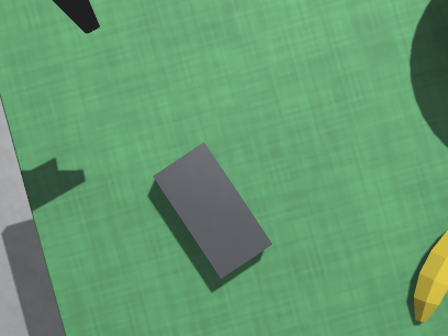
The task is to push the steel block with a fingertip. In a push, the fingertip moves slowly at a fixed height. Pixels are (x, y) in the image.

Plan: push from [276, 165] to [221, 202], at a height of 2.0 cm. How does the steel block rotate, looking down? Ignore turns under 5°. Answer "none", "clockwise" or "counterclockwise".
none
